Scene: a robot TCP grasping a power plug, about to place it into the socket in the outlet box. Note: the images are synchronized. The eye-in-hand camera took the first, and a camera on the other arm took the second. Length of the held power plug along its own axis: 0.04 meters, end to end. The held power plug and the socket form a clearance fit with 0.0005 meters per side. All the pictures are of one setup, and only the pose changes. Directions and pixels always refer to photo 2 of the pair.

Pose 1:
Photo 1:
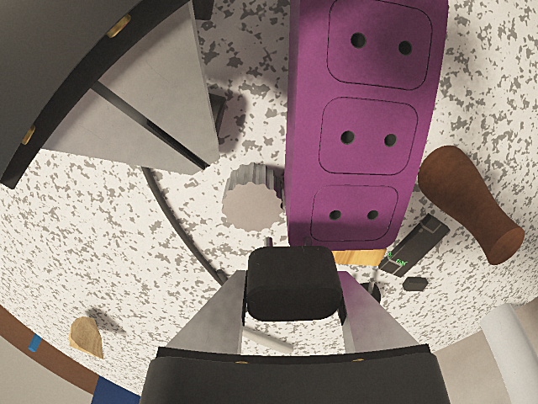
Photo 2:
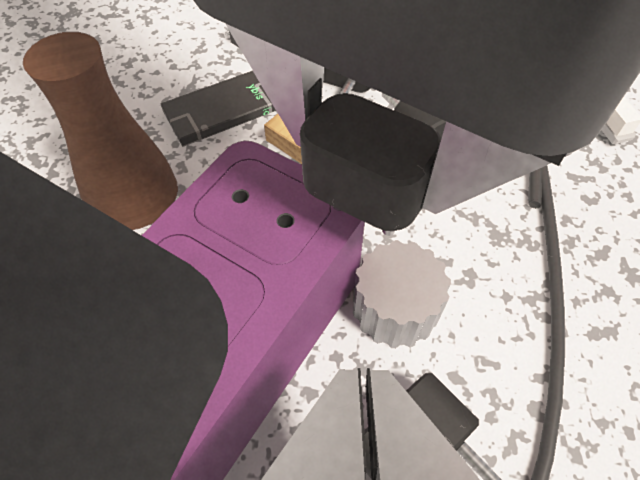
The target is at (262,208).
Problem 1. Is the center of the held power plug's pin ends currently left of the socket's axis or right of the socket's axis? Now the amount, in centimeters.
3.4 cm right
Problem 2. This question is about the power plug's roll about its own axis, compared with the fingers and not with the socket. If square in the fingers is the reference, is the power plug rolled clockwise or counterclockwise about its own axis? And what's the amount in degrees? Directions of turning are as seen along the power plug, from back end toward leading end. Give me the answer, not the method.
0.0 degrees
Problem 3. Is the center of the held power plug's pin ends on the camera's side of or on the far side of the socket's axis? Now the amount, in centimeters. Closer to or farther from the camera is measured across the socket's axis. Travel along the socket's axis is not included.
0.6 cm to the camera's side
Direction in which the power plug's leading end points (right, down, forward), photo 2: [0.02, 0.54, 0.84]

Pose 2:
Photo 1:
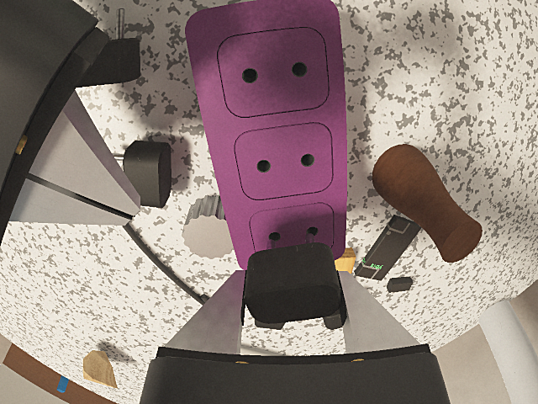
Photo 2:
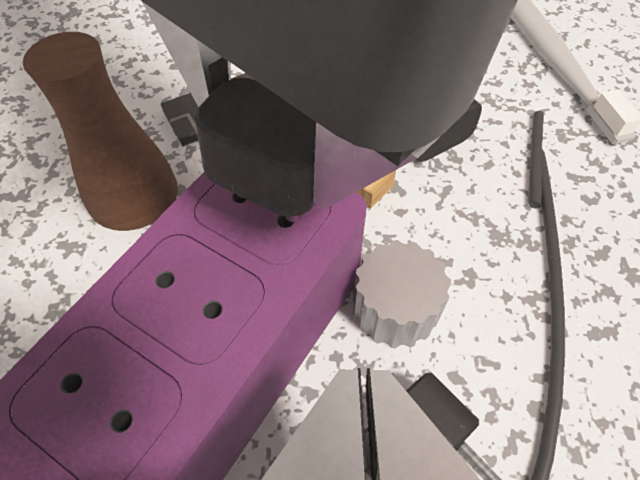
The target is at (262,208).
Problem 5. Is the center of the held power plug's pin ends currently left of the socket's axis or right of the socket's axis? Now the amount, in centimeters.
0.2 cm right
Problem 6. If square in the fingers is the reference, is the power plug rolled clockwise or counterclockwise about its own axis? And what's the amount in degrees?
13.2 degrees counterclockwise
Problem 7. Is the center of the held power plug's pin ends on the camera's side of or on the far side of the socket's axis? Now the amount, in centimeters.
0.1 cm to the camera's side
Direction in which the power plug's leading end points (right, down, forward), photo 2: [-0.08, 0.53, 0.84]

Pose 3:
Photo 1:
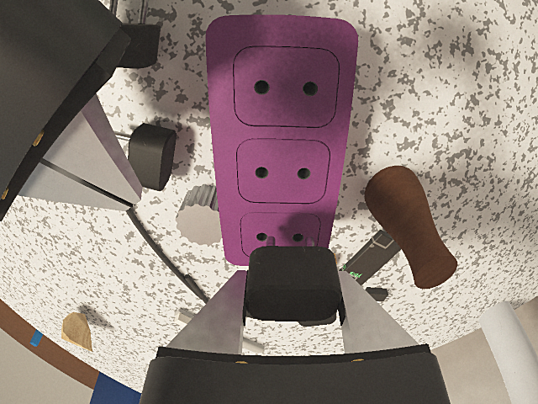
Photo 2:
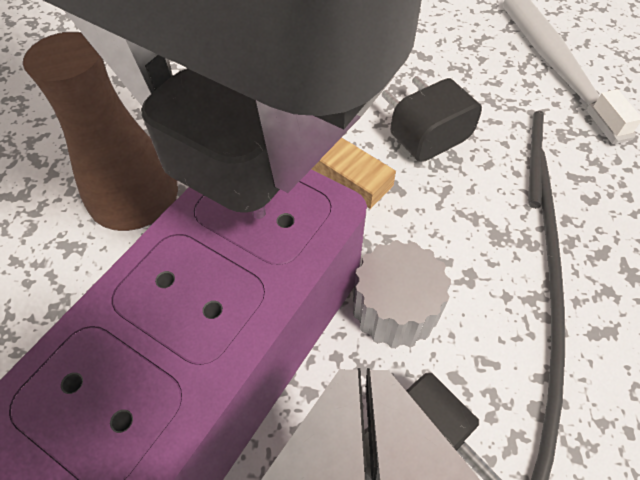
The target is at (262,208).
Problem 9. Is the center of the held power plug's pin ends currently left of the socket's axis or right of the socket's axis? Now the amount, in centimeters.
0.8 cm left
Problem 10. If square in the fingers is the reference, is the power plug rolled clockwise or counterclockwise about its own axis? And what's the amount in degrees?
0.0 degrees
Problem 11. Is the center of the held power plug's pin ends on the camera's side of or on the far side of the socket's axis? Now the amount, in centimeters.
0.2 cm to the camera's side
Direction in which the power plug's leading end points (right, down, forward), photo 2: [0.00, 0.53, 0.85]

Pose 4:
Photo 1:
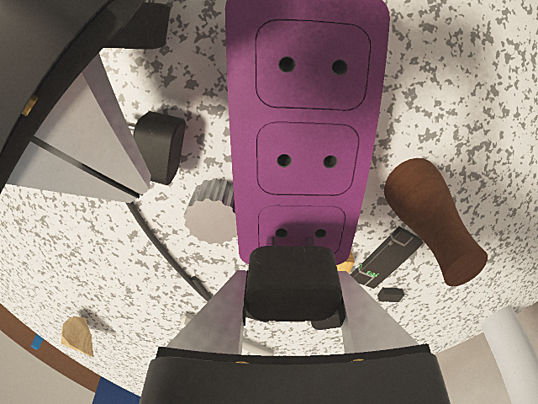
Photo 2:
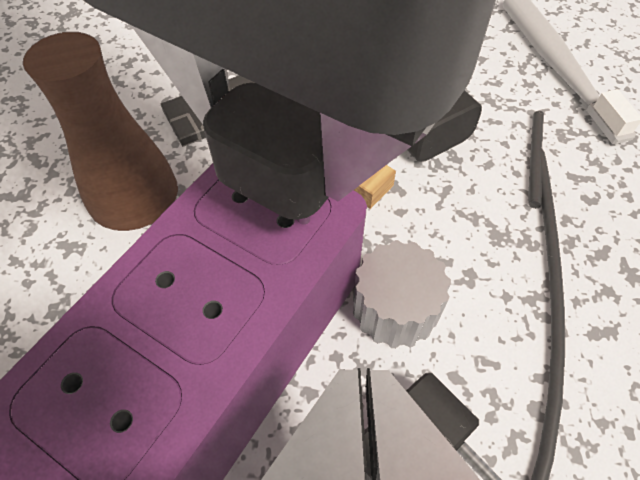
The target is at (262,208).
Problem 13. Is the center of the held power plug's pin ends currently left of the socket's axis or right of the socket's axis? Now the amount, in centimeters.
0.6 cm right
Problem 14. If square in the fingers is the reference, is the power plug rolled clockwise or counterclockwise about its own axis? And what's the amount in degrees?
0.0 degrees
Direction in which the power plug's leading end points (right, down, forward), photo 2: [0.00, 0.53, 0.85]

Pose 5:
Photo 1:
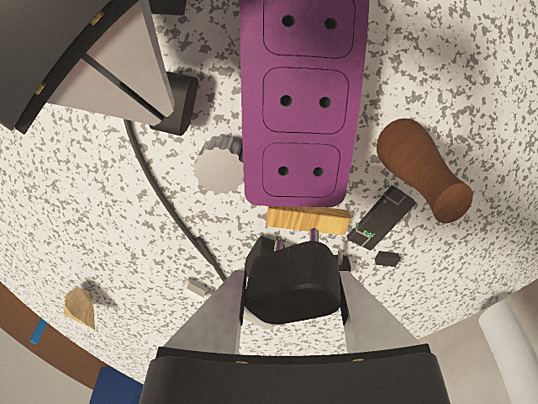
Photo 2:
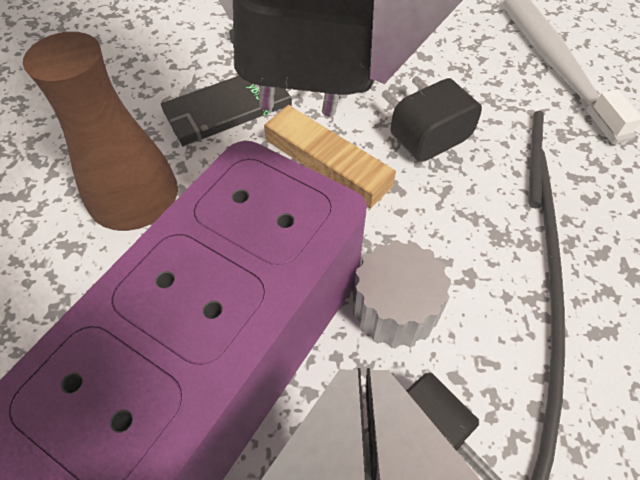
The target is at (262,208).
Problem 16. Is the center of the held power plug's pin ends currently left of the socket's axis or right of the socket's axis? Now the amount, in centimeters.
1.4 cm right
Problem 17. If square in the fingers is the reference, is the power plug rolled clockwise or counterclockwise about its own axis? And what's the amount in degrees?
32.1 degrees counterclockwise
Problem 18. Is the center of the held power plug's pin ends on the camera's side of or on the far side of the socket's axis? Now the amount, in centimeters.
1.2 cm to the far side
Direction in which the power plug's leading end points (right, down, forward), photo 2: [-0.13, 0.55, 0.83]

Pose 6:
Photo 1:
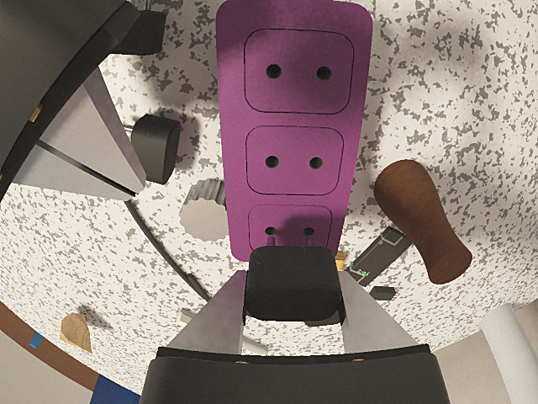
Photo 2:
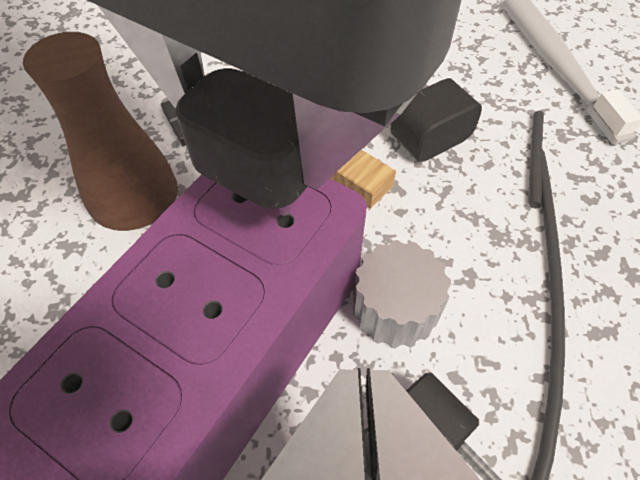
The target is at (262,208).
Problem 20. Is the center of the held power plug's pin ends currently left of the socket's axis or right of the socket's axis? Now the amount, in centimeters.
0.0 cm
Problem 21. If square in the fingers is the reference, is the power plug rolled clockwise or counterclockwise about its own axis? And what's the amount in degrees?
0.0 degrees
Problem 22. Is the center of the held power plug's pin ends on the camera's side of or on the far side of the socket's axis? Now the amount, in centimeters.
0.0 cm
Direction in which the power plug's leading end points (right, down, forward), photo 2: [0.00, 0.53, 0.85]
